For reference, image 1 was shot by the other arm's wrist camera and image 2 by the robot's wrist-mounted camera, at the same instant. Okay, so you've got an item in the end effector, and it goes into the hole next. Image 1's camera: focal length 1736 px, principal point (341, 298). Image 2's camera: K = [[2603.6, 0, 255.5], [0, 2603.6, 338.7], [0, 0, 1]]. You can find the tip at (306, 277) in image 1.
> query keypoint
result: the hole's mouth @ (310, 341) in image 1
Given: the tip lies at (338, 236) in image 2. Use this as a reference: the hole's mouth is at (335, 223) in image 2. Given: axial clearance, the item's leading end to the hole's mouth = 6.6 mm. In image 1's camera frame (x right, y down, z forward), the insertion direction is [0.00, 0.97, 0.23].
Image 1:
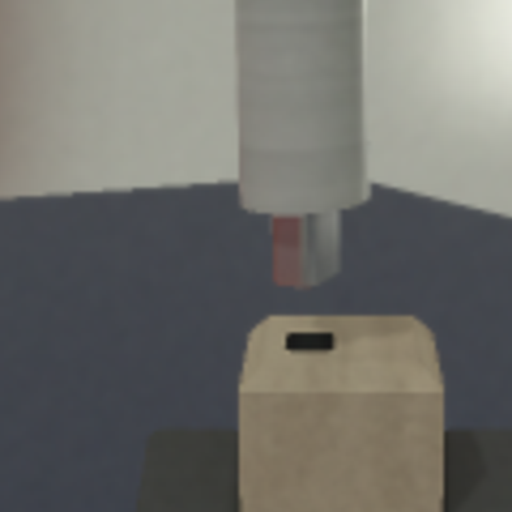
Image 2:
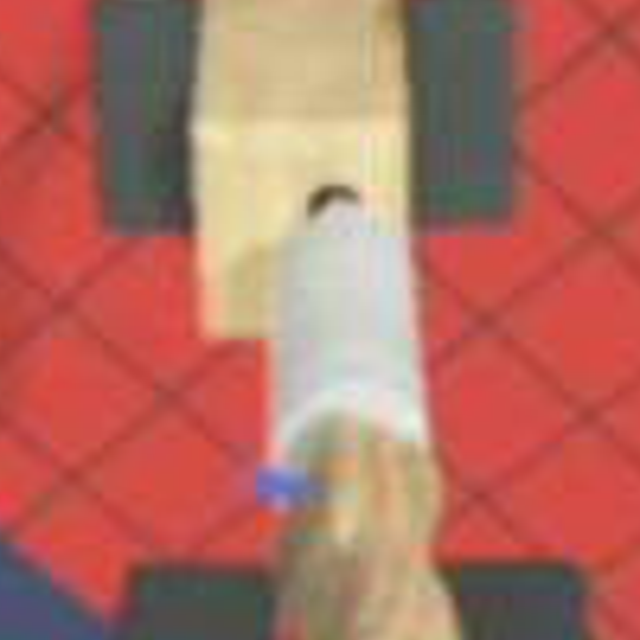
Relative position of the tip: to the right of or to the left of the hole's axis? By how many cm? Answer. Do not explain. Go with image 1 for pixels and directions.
0.0 cm
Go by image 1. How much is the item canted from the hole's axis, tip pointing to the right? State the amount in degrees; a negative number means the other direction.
+1
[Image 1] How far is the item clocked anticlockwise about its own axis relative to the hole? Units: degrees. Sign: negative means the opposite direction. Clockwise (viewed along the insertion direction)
-24
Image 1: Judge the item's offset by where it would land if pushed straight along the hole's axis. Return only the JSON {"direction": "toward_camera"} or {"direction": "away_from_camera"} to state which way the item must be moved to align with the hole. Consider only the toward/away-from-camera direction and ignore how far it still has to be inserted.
{"direction": "away_from_camera"}
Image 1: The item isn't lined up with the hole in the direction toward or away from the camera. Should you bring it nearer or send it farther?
Farther
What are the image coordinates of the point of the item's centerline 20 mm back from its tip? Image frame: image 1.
(301, 53)
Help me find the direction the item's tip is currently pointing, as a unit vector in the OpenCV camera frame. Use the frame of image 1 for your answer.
[0.02, 0.97, 0.25]
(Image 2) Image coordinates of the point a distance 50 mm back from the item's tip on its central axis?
(353, 597)
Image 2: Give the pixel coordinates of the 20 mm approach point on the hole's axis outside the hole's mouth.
(336, 349)
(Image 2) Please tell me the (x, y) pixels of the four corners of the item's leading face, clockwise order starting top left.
(330, 192), (379, 210), (345, 279), (297, 262)
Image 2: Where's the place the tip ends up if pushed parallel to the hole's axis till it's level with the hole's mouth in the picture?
(337, 197)
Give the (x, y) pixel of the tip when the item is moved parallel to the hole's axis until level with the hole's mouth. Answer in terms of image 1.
(307, 349)
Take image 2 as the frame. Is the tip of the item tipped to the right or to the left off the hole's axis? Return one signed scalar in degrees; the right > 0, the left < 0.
-1
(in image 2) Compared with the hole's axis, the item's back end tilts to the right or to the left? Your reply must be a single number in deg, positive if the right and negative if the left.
+1
